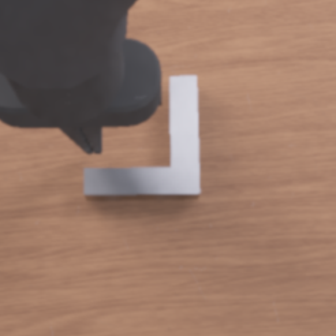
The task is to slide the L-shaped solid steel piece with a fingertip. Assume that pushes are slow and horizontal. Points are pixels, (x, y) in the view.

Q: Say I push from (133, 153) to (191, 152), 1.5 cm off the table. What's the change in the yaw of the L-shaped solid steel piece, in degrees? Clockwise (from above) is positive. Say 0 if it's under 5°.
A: 0
